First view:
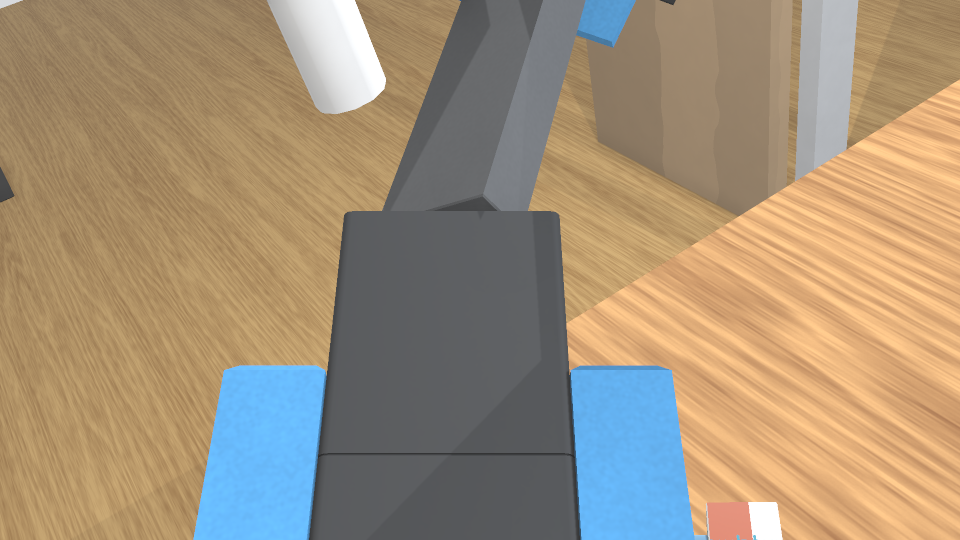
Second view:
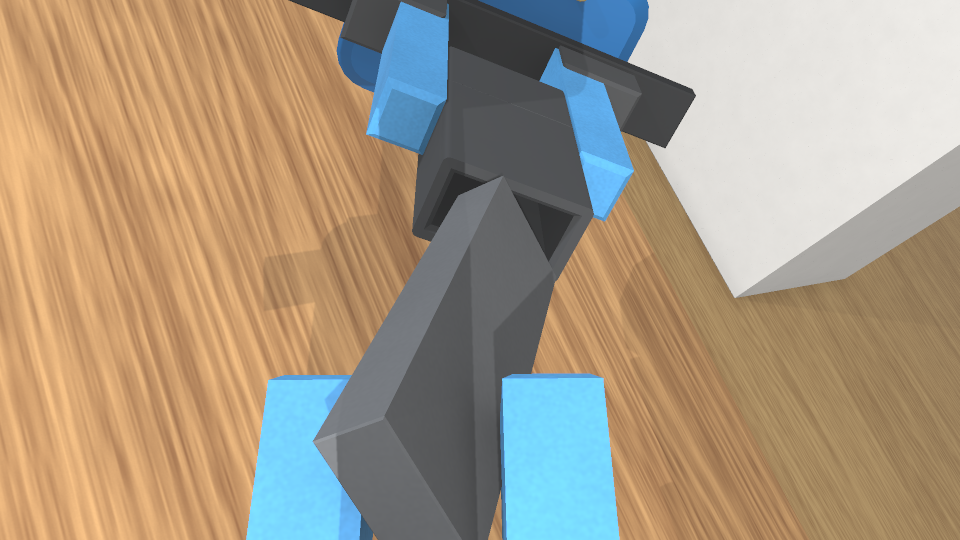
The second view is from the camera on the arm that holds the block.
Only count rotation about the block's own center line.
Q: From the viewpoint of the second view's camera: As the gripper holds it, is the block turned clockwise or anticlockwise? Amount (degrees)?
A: anticlockwise, 28 deg

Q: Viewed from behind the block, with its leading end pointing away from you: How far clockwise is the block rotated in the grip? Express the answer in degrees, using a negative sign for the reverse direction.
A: -28

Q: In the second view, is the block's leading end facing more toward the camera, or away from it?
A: away
